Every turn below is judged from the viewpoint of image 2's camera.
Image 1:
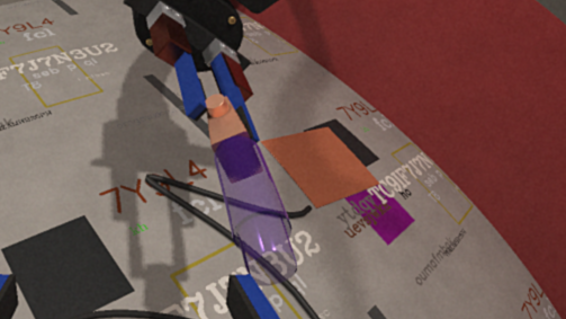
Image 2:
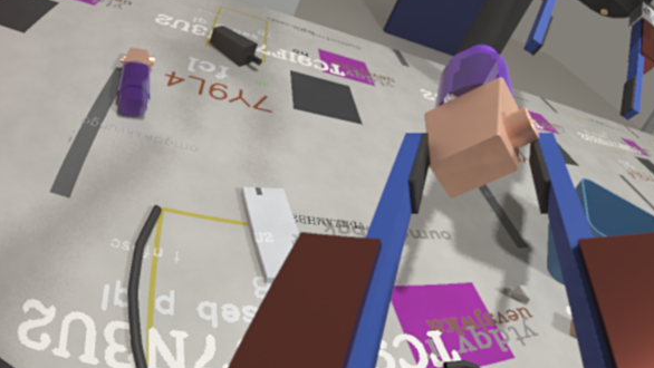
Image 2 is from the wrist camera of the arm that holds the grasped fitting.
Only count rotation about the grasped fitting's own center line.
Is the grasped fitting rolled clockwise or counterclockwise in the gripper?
Counterclockwise
